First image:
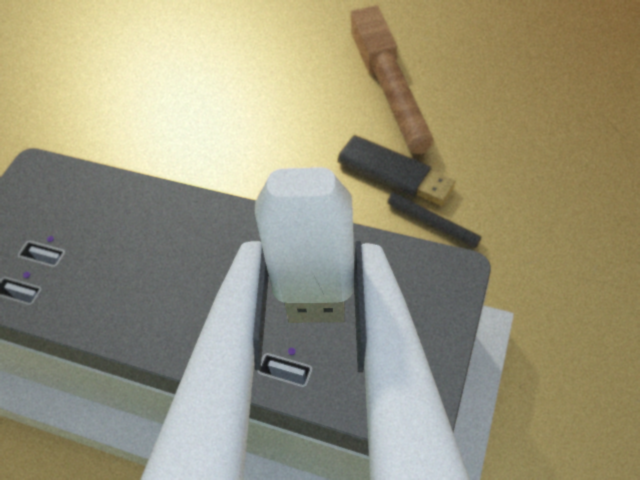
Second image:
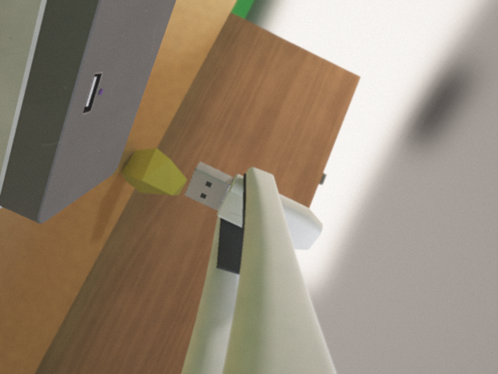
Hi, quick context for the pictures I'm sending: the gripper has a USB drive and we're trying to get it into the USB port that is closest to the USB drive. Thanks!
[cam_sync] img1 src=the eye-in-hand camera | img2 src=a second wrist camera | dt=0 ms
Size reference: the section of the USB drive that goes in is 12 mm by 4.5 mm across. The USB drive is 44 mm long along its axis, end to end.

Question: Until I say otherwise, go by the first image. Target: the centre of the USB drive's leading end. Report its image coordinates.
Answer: x=316, y=313
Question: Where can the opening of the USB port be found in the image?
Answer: x=284, y=369
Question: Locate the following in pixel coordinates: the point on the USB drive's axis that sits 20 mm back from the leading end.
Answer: x=310, y=263
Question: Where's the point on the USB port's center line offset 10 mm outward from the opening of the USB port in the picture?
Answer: x=280, y=353
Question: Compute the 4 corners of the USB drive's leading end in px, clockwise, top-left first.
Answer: x=288, y=304, x=345, y=303, x=345, y=322, x=288, y=323
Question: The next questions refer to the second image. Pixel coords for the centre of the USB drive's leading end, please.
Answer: x=191, y=178
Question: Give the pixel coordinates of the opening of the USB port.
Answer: x=92, y=93
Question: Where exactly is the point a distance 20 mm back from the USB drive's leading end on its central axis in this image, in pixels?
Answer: x=248, y=205
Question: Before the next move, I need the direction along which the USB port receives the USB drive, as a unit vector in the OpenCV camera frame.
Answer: [-0.90, -0.42, -0.05]
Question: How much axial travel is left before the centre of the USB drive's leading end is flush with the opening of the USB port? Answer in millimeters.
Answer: 37.6 mm
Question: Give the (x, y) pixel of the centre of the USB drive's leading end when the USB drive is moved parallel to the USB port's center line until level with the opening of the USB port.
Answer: x=82, y=127
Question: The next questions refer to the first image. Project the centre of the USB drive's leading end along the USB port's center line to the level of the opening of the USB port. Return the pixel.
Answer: x=327, y=381
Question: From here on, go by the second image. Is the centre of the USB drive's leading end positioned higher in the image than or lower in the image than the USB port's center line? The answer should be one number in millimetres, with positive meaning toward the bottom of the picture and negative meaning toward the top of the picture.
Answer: 10.8
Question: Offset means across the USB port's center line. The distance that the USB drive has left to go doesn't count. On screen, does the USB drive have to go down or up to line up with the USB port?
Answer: Up
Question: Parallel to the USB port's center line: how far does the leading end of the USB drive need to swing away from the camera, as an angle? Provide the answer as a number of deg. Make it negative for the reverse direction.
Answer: 1
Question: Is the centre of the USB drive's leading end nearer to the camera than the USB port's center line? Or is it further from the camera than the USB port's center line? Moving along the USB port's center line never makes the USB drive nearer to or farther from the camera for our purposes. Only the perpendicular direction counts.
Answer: further
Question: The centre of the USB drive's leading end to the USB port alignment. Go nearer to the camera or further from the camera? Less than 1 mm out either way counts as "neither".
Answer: nearer
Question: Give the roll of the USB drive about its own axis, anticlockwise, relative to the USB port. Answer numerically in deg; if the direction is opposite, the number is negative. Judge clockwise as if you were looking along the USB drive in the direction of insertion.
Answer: 18
